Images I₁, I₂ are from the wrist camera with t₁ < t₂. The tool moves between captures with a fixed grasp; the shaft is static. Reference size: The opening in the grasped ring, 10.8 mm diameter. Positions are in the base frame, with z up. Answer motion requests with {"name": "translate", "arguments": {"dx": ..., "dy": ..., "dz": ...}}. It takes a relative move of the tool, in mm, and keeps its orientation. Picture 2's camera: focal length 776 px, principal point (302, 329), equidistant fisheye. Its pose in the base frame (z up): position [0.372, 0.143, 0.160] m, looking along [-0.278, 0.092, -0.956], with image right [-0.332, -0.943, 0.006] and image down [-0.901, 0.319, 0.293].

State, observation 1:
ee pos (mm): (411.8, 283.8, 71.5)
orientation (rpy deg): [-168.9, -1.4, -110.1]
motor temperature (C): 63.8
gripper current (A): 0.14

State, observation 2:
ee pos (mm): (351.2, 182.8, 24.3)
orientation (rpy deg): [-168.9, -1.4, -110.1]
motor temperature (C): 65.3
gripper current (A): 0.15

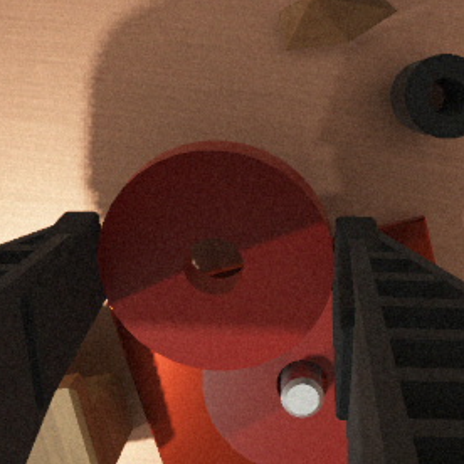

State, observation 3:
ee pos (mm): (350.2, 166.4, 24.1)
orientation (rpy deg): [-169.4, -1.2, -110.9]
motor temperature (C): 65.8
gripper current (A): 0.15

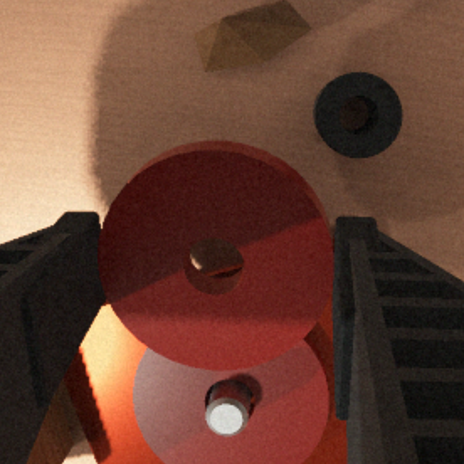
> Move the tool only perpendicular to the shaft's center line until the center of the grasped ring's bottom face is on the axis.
{"name": "translate", "arguments": {"dx": -32.9, "dy": 11.5, "dz": 0.0}}

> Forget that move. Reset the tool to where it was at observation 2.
{"name": "translate", "arguments": {"dx": 1.0, "dy": 16.4, "dz": 0.2}}
